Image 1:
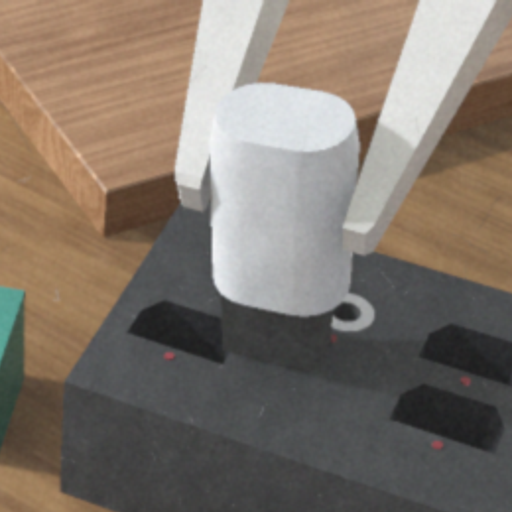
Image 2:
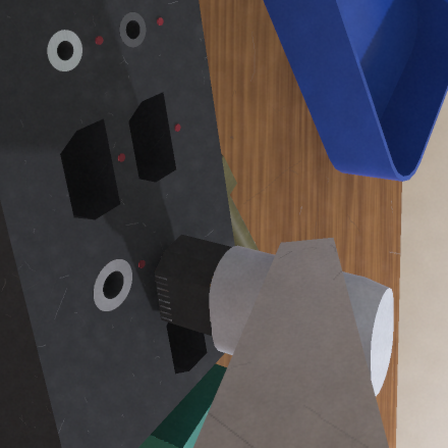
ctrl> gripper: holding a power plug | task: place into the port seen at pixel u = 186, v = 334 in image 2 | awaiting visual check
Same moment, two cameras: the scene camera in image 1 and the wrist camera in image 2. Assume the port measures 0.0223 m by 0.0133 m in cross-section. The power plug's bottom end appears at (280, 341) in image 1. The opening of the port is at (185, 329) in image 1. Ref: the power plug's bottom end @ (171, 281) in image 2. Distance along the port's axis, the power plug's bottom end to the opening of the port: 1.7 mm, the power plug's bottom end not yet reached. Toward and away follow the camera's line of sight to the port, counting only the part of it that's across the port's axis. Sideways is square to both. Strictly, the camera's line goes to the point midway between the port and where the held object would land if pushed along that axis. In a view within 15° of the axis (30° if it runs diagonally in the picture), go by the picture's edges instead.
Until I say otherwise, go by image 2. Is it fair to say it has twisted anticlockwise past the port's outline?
Yes

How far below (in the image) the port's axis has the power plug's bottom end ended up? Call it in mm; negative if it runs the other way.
-12

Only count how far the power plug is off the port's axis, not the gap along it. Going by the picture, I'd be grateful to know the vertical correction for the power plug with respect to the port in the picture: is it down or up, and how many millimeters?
Down, 12 mm

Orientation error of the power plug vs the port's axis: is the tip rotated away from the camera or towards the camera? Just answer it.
Towards

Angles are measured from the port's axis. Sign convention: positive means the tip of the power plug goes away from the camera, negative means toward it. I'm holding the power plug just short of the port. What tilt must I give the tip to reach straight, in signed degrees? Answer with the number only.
7

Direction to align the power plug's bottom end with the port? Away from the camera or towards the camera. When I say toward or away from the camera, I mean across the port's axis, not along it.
Away

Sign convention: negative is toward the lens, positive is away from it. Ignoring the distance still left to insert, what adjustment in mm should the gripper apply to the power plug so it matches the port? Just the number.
17
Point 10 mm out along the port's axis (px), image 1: (189, 294)
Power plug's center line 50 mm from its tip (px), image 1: (283, 156)
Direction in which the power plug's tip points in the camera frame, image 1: [0.11, 0.59, 0.80]
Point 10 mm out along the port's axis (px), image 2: (214, 343)
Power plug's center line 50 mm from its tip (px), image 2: (345, 331)
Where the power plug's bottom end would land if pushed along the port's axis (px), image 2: (166, 280)
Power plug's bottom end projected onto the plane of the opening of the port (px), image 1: (279, 347)

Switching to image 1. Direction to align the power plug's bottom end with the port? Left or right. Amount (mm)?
Left, 20 mm

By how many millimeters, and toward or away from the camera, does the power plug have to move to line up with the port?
2 mm away from the camera.

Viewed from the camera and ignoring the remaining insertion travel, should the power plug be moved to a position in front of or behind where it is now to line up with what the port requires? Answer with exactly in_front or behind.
behind
